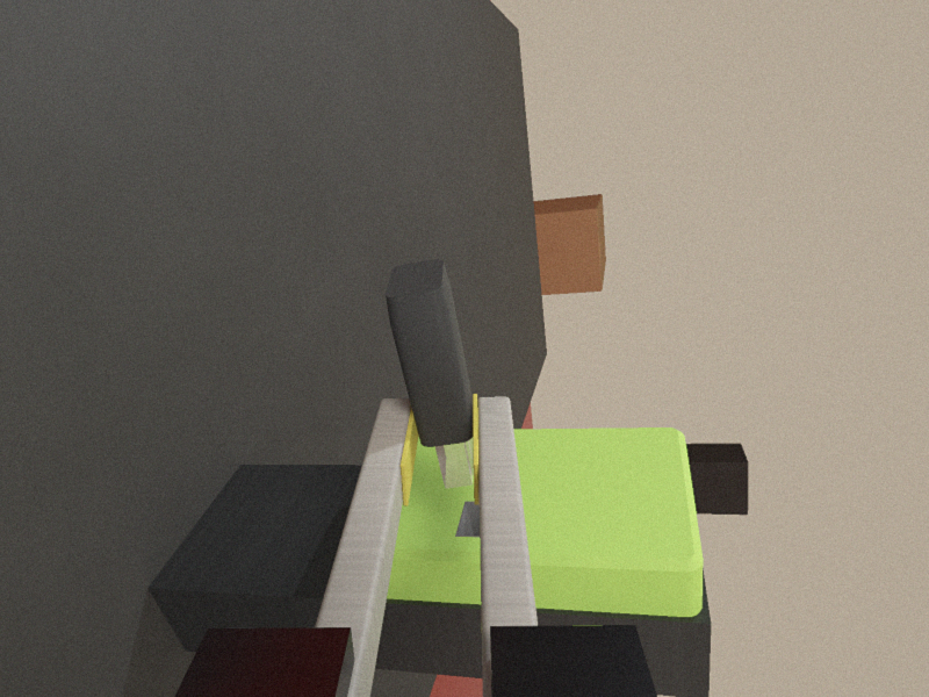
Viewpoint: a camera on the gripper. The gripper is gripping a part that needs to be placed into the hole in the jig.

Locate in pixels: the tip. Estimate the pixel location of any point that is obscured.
x=459, y=471
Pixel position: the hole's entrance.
x=474, y=518
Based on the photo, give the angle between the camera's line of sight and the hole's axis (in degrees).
46°
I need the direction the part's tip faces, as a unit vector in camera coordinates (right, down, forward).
[0.17, 0.86, 0.48]
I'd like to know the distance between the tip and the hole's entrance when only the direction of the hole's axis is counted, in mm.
19.1 mm
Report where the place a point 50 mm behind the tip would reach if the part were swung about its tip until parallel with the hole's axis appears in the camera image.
x=417, y=286
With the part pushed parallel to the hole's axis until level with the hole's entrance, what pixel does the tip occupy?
x=471, y=527
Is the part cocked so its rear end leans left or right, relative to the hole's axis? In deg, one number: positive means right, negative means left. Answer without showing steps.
0
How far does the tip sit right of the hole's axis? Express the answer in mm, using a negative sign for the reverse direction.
-1.1
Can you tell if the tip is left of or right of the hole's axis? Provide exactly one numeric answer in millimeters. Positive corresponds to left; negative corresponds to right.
1.1
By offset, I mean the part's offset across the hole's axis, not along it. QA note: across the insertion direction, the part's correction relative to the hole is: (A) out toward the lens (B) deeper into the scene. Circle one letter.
B
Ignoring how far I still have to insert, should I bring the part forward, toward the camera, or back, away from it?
I should bring it back.
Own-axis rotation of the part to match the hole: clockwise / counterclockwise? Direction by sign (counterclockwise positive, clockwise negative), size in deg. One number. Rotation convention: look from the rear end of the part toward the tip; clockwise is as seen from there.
-12
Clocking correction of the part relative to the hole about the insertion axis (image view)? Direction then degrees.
CW 12 deg
